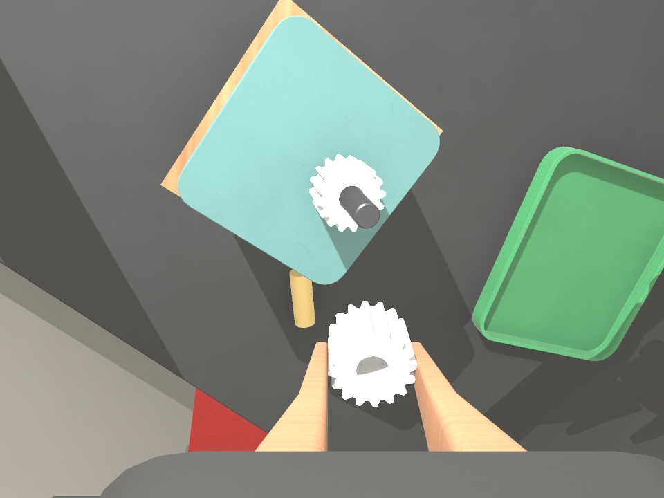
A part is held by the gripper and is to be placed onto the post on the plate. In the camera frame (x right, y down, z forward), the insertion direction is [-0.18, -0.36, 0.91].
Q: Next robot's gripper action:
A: Swing the part's rear end 11° to the right, pivoting on its leading end. Move the part 2 mm to the right and 36 mm toward the top of the picture. Then guide it straight on.
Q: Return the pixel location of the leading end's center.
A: (367, 336)
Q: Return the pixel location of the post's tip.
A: (367, 216)
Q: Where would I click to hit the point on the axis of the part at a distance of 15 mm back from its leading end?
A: (371, 364)
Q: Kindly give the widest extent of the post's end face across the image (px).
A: 24 px
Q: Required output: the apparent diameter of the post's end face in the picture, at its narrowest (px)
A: 21 px
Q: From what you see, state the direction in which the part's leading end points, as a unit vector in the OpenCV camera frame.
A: [0.00, -0.36, 0.93]
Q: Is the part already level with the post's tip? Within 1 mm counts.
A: no
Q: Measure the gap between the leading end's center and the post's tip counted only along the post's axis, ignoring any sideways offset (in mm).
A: 11 mm
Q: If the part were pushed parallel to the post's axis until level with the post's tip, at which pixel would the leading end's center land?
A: (358, 318)
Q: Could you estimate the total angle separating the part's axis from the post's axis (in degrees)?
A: 11°
